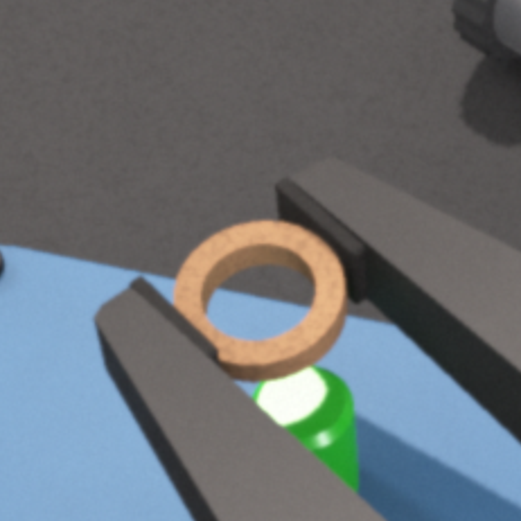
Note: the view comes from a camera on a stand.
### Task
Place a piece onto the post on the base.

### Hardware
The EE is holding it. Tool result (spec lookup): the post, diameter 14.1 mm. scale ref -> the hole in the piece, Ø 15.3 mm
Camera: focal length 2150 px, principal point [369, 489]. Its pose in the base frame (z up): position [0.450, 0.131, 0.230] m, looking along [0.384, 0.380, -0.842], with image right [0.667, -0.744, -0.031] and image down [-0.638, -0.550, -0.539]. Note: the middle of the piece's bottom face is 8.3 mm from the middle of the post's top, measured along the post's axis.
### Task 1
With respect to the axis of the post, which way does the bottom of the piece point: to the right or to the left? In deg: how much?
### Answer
Right, 4.1°
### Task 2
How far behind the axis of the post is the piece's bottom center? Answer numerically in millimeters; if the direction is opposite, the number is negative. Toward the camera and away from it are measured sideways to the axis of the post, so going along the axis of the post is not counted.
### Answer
9
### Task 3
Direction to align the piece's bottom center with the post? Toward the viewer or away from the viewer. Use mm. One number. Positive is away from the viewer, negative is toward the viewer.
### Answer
-9
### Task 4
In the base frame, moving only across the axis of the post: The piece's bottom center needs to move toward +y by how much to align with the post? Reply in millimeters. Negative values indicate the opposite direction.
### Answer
-9
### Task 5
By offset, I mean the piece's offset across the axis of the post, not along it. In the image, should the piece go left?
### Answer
No
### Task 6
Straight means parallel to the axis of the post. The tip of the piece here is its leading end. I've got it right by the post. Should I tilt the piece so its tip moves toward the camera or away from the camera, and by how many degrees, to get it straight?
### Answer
Tip toward the camera, 3.1°
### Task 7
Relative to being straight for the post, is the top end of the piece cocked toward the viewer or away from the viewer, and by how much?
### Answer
Toward the viewer, 3.1°
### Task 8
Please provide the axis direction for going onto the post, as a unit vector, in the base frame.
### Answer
[0.00, 0.00, -1.00]
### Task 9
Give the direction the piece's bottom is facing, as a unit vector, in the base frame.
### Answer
[0.09, -0.01, -1.00]
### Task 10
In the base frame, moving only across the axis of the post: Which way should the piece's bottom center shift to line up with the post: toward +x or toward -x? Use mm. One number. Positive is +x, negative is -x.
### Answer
-4
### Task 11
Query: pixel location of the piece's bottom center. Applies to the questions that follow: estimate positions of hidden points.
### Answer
[263, 311]
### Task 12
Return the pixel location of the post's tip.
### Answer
[301, 402]
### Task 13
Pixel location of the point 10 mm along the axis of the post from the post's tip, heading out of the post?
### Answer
[296, 357]
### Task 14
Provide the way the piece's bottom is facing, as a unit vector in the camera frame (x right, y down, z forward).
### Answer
[0.10, 0.48, 0.87]
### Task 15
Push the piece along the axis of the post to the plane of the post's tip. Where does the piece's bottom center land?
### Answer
[267, 348]
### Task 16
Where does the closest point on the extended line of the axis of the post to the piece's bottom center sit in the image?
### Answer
[297, 365]
